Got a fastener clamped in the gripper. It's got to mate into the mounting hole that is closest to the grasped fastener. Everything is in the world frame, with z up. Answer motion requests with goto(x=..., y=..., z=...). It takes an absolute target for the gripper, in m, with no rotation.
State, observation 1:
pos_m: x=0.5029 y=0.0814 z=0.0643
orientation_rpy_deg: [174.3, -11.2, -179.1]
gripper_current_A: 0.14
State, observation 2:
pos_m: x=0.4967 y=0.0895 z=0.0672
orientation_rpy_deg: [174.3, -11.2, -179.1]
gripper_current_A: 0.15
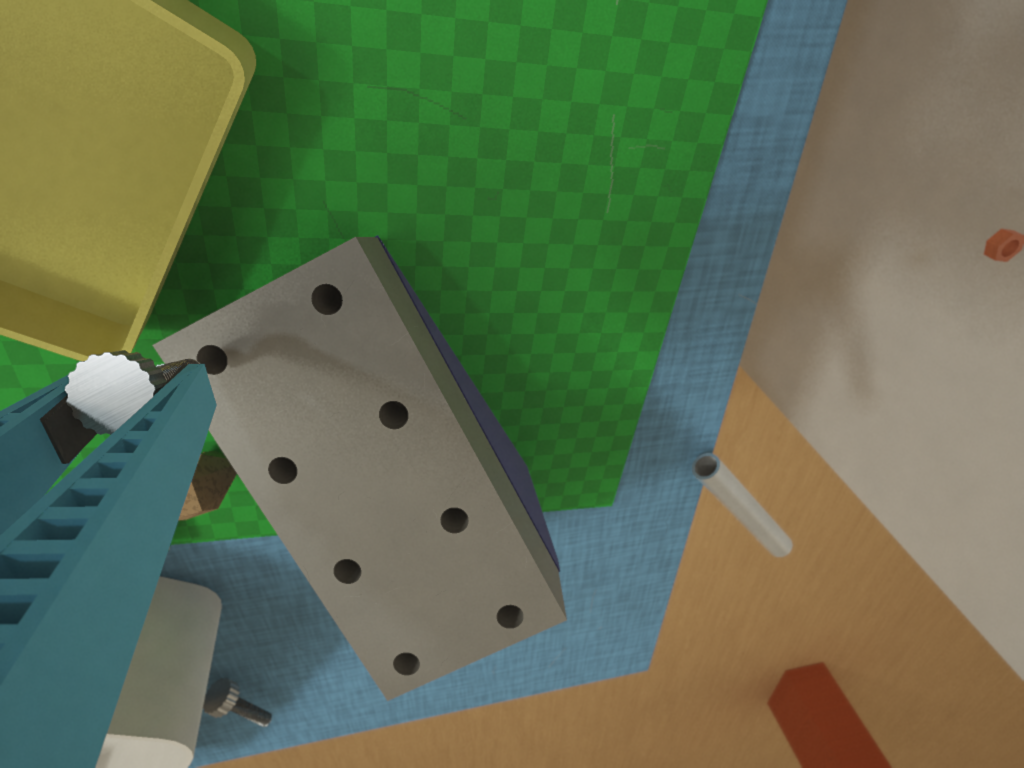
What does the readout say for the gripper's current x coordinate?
0.4967

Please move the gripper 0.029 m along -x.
goto(x=0.4677, y=0.0895, z=0.0672)

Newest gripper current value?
0.15 A

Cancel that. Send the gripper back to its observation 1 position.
goto(x=0.5029, y=0.0814, z=0.0643)
